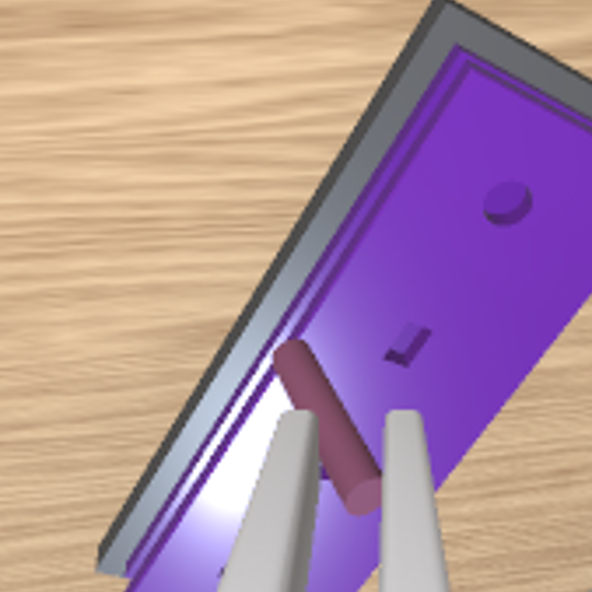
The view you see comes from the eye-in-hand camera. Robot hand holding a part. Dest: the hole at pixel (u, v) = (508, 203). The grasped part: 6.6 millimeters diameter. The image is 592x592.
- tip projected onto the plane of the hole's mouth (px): (287, 328)
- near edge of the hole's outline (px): (503, 182)
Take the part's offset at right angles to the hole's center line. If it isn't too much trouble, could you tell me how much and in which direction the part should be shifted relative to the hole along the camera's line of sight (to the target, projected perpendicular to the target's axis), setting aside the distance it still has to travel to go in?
11 mm toward the camera
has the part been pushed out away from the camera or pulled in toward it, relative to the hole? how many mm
pushed out away from the camera, 11 mm
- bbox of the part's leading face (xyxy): [271, 338, 310, 372]
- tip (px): (290, 355)
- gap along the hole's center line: 7 mm
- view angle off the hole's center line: 34°
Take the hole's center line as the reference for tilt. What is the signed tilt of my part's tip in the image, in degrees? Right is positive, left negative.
-14°
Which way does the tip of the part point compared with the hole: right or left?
Left
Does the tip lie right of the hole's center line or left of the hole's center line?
left
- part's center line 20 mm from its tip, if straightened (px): (300, 445)
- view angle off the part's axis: 44°
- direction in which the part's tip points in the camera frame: [-0.43, -0.48, 0.76]
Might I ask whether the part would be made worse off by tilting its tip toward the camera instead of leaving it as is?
Yes
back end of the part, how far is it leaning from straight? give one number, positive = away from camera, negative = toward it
+6°
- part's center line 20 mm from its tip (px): (336, 440)
